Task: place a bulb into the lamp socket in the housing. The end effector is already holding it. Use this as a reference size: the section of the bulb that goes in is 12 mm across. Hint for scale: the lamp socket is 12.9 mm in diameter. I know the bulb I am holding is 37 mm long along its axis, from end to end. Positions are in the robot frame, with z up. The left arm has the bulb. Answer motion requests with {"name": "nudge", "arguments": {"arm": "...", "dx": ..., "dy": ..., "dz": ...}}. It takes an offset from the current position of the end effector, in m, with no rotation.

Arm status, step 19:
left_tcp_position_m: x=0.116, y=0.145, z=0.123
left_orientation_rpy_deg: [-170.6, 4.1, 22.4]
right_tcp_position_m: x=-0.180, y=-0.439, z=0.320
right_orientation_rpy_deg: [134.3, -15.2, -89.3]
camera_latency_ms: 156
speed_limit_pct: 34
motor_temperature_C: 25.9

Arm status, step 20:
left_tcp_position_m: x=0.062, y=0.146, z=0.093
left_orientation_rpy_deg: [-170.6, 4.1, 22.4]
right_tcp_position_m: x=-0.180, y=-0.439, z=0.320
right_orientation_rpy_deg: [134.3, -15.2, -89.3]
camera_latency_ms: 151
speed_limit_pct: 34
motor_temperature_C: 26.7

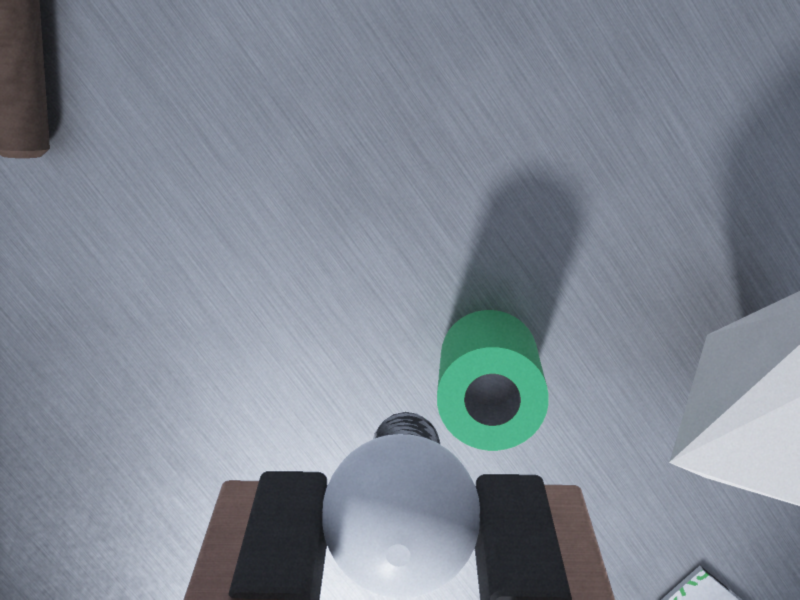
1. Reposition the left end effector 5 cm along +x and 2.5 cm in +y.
{"name": "nudge", "arguments": {"arm": "left", "dx": 0.050, "dy": 0.025, "dz": 0.000}}
